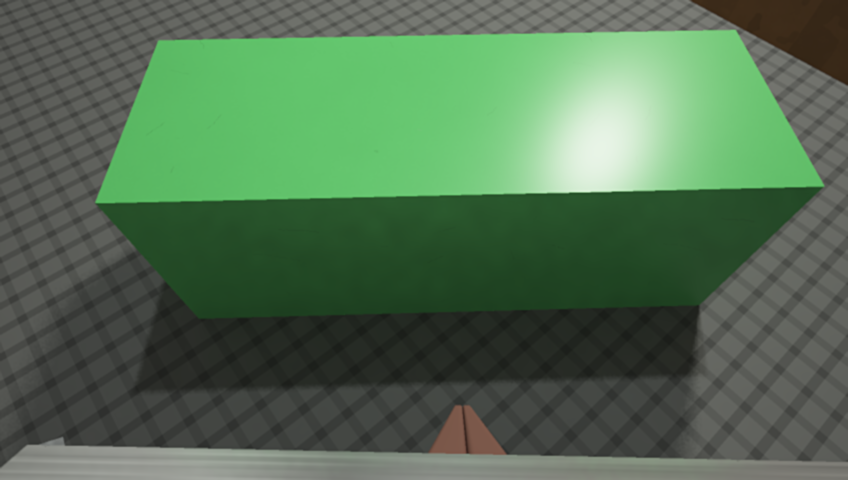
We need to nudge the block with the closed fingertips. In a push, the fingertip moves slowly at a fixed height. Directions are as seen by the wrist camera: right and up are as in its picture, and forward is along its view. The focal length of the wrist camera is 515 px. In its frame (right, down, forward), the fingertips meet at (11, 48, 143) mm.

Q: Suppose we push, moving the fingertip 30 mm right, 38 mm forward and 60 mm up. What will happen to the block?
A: It slides, and turns counterclockwise by about 15° (seen from above).

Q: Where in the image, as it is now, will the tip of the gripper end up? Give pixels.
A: (540, 206)
